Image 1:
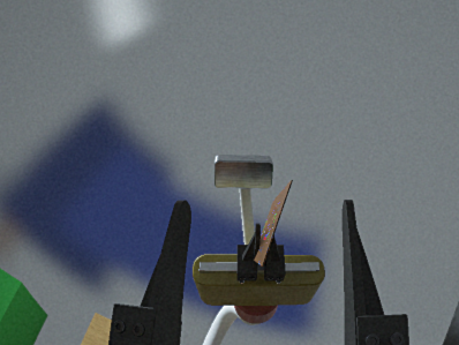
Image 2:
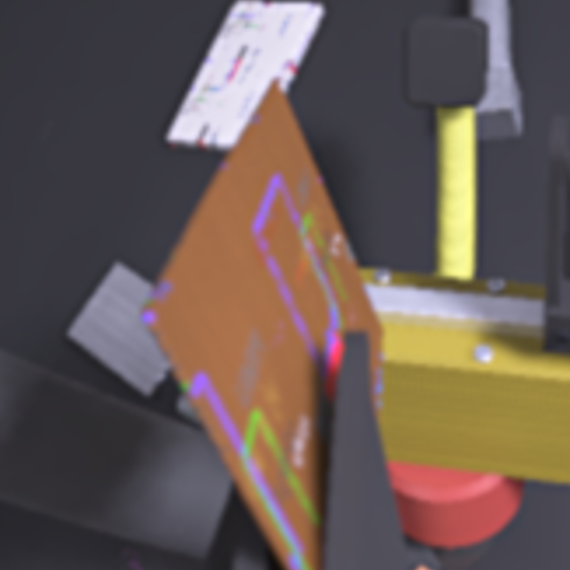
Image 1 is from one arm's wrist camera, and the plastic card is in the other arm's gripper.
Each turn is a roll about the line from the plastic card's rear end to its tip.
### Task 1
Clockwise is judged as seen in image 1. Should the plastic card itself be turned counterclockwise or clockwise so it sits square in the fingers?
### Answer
counterclockwise
